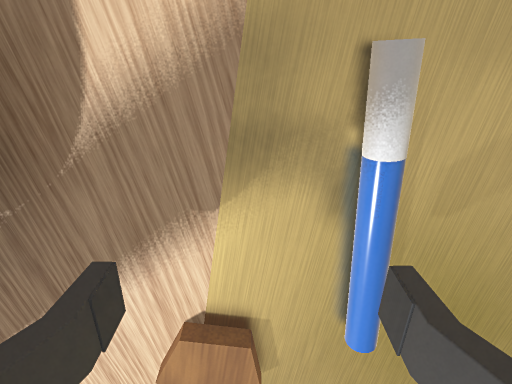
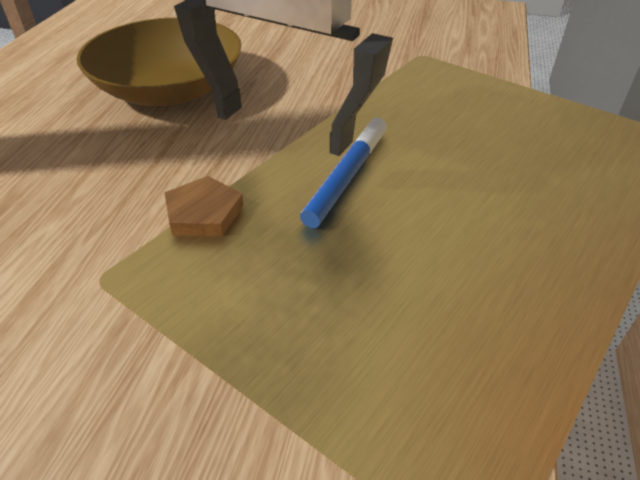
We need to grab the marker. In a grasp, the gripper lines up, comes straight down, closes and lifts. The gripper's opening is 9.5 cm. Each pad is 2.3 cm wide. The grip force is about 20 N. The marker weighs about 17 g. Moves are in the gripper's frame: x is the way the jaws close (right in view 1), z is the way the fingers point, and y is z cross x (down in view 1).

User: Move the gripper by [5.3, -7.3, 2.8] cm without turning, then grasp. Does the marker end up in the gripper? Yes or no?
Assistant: Yes

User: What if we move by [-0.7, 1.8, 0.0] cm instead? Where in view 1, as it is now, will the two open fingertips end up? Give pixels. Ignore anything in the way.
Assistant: [110, 323] and [355, 326]

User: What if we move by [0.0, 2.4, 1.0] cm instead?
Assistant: [139, 314] and [363, 317]

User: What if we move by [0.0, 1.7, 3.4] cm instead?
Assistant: [154, 266] and [350, 269]
